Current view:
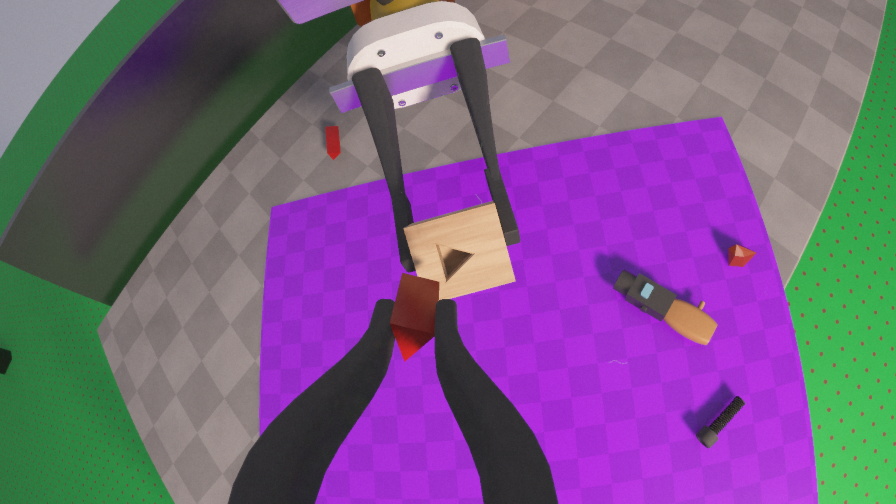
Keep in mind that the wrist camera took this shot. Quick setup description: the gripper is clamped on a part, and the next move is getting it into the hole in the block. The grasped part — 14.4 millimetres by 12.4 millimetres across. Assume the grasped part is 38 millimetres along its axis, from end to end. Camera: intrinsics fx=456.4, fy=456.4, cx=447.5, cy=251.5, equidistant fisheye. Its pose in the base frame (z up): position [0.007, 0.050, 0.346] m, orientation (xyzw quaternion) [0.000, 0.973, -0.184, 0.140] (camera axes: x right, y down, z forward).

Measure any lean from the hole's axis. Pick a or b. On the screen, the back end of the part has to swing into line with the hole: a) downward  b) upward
b
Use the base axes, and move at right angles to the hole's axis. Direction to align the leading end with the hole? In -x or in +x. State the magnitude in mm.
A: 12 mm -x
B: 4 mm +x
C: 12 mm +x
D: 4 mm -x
A
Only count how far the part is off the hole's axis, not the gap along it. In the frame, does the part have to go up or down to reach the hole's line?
It has to go up in the frame.
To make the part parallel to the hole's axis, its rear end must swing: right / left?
Left
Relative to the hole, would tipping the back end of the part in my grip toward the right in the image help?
No
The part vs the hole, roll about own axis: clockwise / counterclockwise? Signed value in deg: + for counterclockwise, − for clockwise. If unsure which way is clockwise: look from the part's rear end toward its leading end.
-1
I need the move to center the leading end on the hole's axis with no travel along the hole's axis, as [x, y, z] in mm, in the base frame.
[-12.0, -7.5, 1.5]
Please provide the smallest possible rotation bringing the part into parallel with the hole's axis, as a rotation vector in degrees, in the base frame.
[13, 3, 1]
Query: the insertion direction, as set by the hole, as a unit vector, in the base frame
[0.20, -0.49, -0.85]
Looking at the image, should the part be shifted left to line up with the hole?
No
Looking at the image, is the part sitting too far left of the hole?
Yes
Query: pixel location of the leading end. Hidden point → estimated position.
(418, 286)
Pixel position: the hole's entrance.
(451, 259)
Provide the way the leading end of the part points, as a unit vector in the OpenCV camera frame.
[0.01, -0.35, 0.94]
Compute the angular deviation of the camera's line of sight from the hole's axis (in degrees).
10 degrees
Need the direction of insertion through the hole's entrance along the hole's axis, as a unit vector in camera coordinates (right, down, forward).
[0.07, -0.14, 0.99]
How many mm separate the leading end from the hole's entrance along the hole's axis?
Unclear from nearly end-on: about 5 to 24 mm. A side view would help.
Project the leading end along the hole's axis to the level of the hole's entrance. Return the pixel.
(422, 280)
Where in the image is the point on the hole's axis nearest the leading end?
(449, 265)
